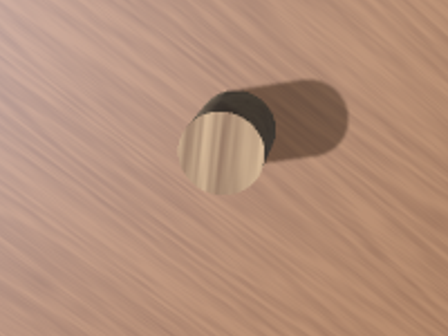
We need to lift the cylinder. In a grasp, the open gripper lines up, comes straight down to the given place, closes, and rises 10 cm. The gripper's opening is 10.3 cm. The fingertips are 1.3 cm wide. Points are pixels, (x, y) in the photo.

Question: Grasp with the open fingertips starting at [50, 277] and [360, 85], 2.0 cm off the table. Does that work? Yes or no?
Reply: Yes
